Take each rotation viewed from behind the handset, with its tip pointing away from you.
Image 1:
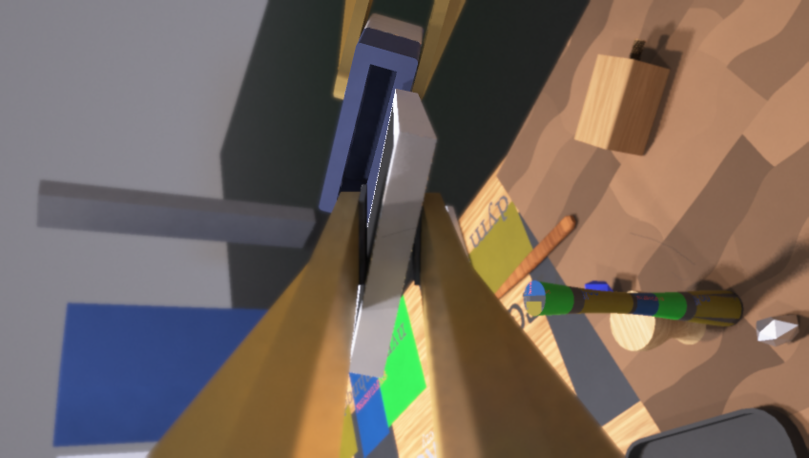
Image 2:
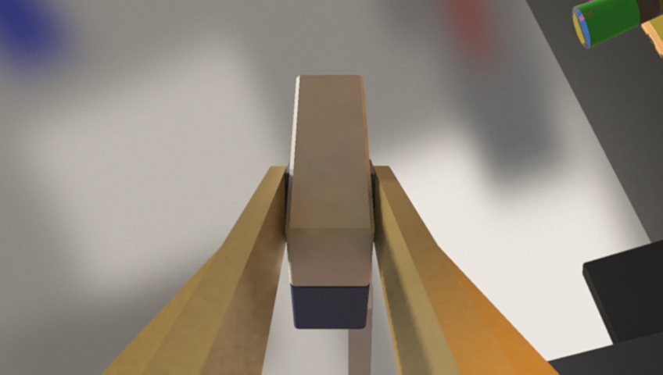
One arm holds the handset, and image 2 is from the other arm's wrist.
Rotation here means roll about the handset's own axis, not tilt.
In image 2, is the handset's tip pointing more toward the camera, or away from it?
Toward
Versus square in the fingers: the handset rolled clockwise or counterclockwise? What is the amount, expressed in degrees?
11 deg clockwise
